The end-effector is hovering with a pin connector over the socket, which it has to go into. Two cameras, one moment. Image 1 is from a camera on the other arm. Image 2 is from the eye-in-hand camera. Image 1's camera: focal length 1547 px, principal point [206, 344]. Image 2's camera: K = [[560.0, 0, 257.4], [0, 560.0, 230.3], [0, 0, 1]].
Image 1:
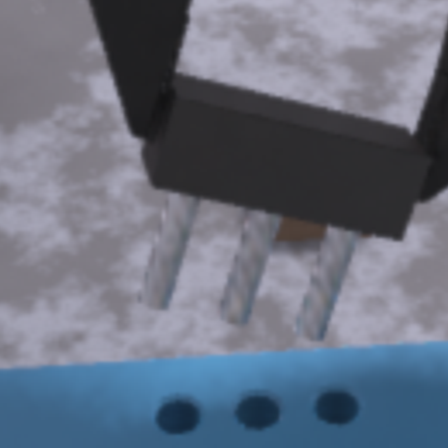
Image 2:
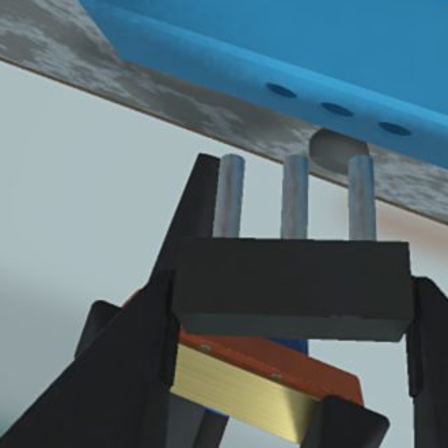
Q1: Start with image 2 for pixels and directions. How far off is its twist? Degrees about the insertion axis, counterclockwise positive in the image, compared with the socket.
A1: +2
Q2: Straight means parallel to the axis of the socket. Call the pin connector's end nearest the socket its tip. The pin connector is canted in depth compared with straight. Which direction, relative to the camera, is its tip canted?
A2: Away from the camera
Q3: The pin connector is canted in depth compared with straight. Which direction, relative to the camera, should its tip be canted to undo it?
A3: Toward the camera
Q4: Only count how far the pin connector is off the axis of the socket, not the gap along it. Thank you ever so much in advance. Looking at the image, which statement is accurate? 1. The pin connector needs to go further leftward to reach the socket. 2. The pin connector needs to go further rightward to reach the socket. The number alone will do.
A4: 2
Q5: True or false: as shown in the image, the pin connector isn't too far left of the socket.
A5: False
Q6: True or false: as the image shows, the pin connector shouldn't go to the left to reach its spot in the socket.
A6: True
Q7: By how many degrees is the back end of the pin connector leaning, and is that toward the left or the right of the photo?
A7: 17°, toward the right.
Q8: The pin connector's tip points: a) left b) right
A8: a
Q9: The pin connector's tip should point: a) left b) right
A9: b
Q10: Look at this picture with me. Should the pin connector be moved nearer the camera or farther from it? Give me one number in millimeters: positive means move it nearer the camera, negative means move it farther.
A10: -6 mm
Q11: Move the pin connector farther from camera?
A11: Yes
